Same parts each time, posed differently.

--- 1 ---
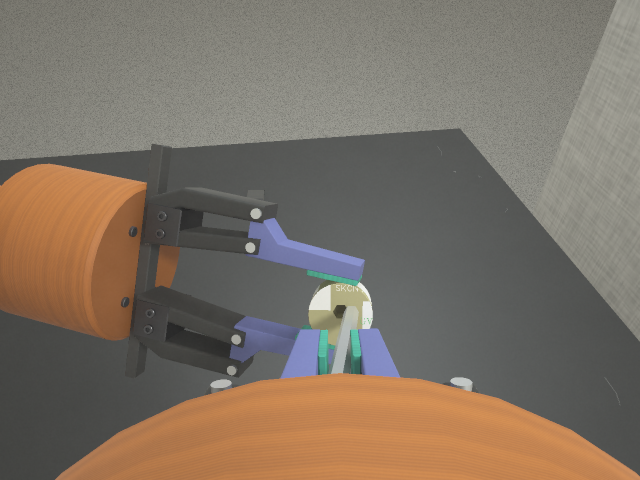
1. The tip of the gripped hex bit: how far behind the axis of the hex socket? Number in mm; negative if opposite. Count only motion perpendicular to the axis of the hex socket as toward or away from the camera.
-0.5

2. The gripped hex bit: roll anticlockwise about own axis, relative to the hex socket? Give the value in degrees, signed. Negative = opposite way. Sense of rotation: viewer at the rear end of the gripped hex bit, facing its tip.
1.0
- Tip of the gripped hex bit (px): (351, 311)

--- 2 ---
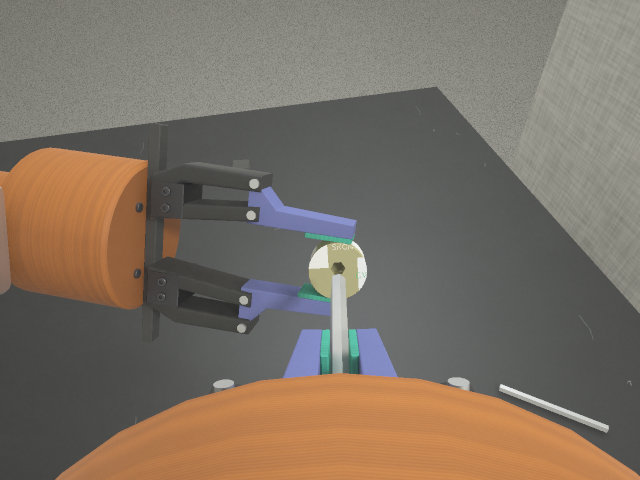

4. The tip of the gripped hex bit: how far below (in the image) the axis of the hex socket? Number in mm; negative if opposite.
-1.6

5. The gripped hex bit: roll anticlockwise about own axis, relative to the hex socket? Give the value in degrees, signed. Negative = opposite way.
13.4
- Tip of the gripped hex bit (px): (338, 279)
